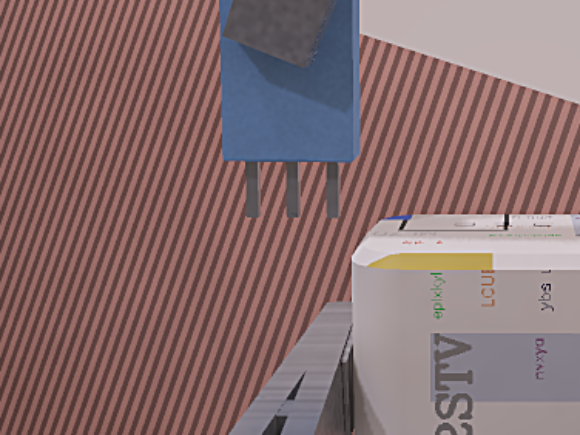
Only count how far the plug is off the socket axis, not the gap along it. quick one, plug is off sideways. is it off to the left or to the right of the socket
to the left

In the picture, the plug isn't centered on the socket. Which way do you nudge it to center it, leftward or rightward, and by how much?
Rightward, 27 mm
